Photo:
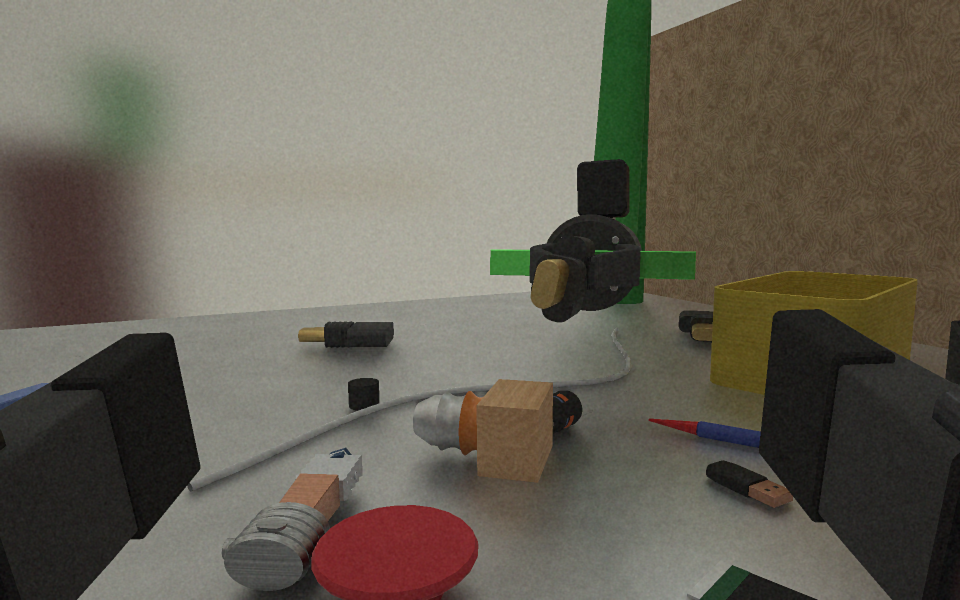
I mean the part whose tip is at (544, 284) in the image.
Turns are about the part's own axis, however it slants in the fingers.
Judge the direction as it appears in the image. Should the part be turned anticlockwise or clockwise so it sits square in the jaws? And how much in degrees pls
Anticlockwise, 12 degrees

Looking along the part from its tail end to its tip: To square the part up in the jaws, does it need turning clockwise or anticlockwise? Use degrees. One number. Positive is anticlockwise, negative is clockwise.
-12

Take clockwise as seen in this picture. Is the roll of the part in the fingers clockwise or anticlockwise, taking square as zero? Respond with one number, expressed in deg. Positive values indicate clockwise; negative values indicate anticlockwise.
12

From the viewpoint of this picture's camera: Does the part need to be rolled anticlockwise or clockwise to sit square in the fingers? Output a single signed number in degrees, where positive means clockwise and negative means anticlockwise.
-12
